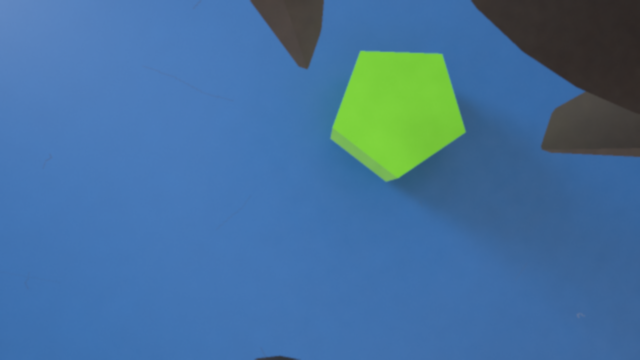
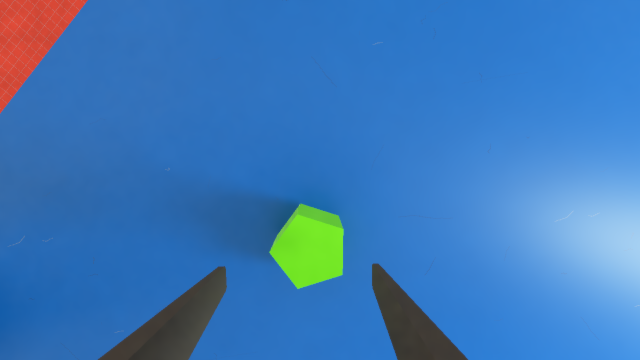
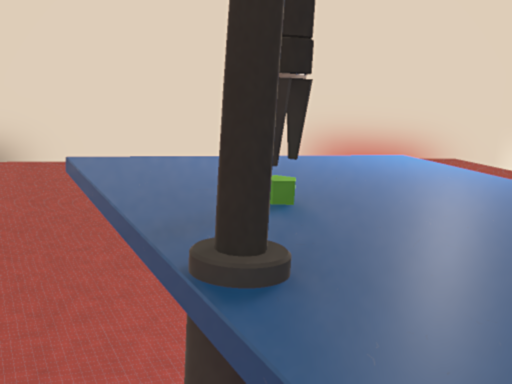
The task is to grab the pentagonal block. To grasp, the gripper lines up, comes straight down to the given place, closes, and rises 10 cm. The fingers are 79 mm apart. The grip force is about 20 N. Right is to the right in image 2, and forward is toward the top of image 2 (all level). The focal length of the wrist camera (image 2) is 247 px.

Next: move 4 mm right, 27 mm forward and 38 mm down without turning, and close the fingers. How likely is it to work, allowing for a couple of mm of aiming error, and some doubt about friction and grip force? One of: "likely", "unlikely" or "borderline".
borderline

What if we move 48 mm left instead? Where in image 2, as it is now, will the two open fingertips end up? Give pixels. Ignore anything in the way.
[135, 277] and [283, 275]
